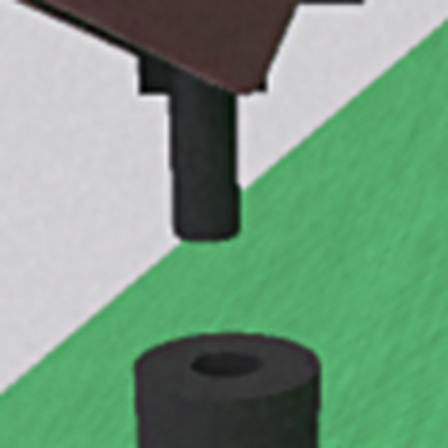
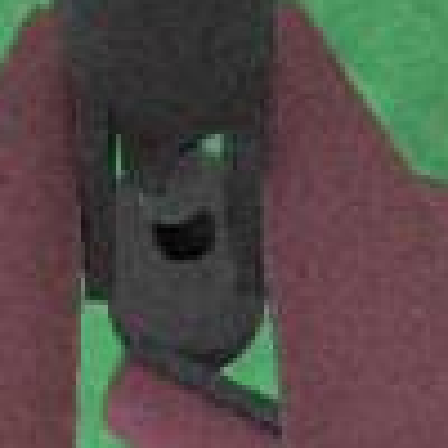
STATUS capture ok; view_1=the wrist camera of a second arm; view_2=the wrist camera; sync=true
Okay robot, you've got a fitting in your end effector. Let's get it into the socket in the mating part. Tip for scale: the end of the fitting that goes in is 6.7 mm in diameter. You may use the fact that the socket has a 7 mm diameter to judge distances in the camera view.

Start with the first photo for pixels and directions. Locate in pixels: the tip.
[206, 234]

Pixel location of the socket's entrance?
[226, 363]

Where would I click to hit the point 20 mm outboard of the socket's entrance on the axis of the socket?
[222, 165]

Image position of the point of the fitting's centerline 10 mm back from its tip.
[203, 131]

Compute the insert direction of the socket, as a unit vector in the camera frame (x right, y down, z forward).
[0.01, 0.93, 0.36]

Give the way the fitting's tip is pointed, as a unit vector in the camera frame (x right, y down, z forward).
[0.01, 0.93, 0.36]

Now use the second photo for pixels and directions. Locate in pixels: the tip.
[170, 193]

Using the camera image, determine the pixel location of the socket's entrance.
[184, 229]

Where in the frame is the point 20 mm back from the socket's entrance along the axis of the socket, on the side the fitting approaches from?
[183, 153]

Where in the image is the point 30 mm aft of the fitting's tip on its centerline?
[166, 58]

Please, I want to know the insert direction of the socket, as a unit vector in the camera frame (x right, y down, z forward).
[0.01, 0.51, 0.86]

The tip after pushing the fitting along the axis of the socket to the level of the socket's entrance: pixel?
[172, 241]

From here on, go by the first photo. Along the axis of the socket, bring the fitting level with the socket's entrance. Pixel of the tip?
[209, 361]

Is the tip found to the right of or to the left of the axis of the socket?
Left

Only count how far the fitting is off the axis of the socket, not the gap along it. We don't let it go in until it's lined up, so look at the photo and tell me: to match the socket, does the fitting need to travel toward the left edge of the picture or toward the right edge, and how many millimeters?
Toward the right edge, 1.7 mm

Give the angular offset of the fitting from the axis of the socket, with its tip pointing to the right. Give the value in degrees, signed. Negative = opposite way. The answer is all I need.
0
